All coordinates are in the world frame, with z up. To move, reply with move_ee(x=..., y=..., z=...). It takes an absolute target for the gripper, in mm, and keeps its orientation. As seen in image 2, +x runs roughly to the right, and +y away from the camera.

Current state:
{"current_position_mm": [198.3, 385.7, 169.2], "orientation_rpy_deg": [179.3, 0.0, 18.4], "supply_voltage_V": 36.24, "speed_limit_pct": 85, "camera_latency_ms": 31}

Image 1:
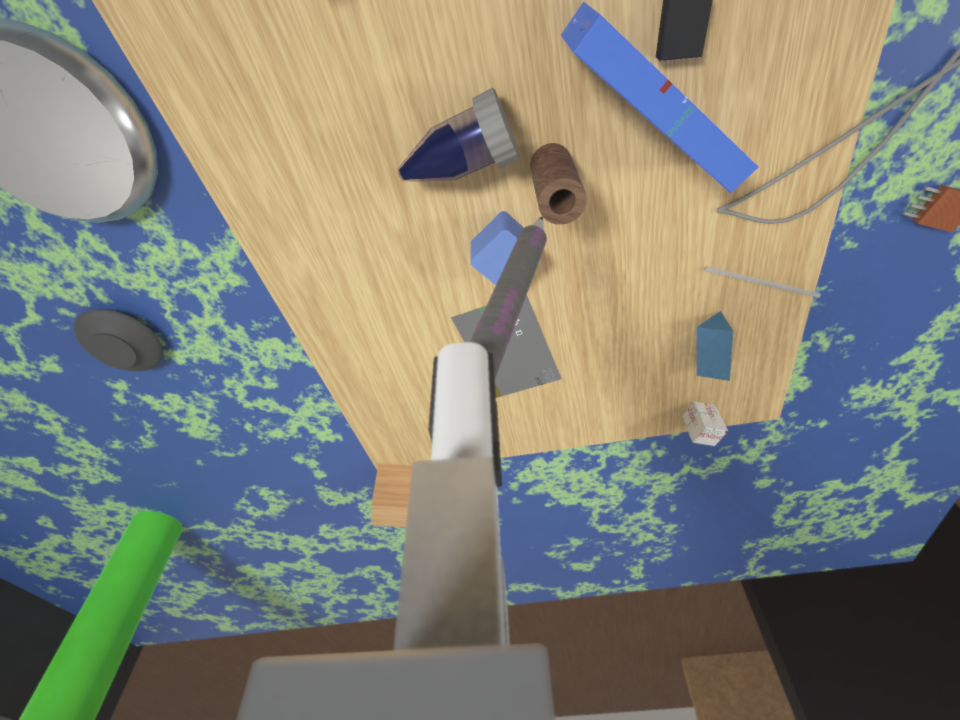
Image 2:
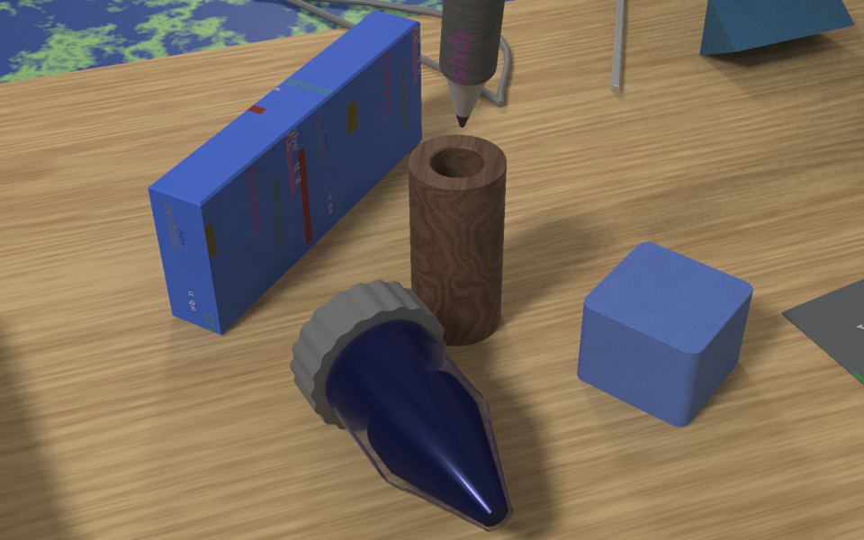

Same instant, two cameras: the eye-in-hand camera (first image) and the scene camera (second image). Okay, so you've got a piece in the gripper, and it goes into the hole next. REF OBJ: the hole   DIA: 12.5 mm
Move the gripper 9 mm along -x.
move_ee(x=189.3, y=385.7, z=169.2)
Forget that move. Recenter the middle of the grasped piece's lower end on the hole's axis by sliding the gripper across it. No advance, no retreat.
move_ee(x=196.0, y=397.2, z=169.2)
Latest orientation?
[179.3, 0.0, 18.4]
